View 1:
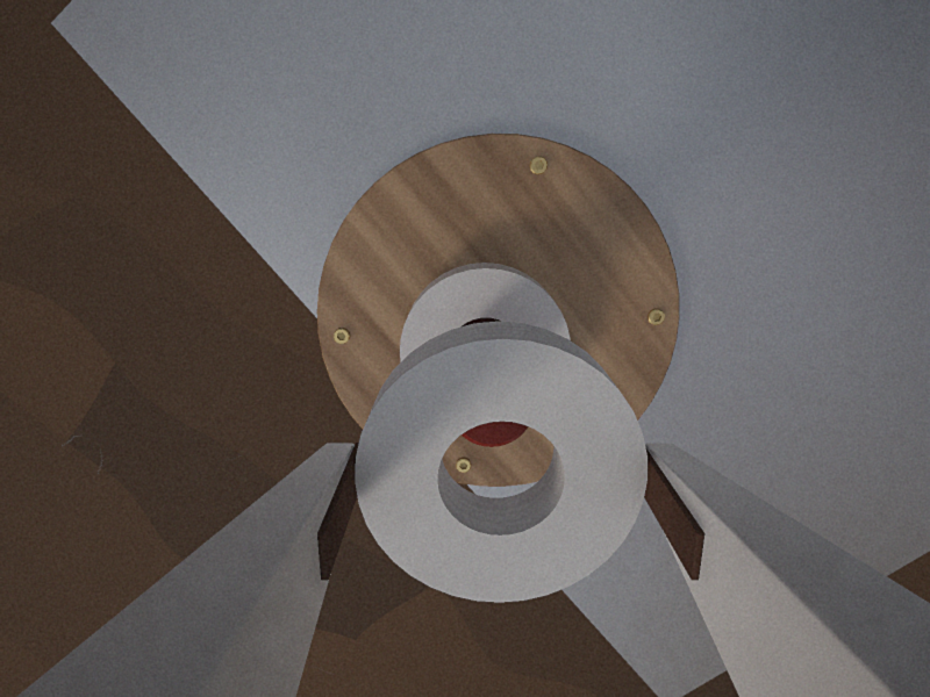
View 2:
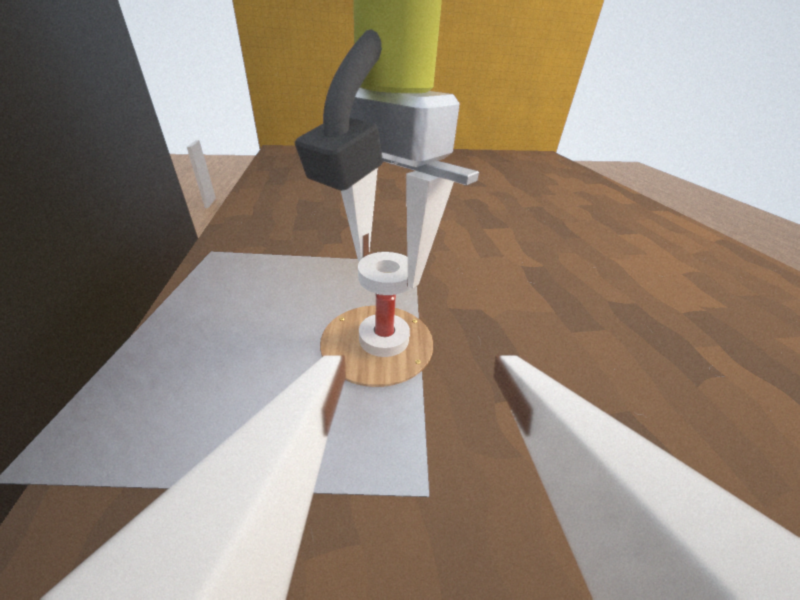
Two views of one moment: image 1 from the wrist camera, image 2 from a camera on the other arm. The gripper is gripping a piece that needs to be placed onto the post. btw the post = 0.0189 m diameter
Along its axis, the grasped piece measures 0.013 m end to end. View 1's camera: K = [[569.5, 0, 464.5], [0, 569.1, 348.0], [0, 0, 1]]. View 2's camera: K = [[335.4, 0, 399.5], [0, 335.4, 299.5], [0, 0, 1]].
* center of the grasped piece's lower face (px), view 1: (497, 447)
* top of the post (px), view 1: (492, 410)
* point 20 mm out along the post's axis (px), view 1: (496, 451)
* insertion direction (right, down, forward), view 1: [0.00, -0.28, 0.96]
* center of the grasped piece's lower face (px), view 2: (386, 278)
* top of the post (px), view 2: (385, 293)
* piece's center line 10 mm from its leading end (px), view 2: (387, 268)
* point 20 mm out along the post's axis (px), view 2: (386, 275)
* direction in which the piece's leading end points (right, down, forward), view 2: [-0.06, 0.80, 0.60]
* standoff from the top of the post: 16.4 mm
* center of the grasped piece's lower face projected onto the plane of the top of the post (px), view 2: (386, 293)
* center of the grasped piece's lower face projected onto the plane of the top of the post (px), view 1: (493, 414)
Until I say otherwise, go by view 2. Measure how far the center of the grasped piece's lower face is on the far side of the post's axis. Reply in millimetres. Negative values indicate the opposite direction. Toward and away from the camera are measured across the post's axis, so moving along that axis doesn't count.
0.9
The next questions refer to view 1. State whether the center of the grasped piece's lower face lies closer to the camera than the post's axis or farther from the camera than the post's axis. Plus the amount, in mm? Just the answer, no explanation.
farther, 1.0 mm
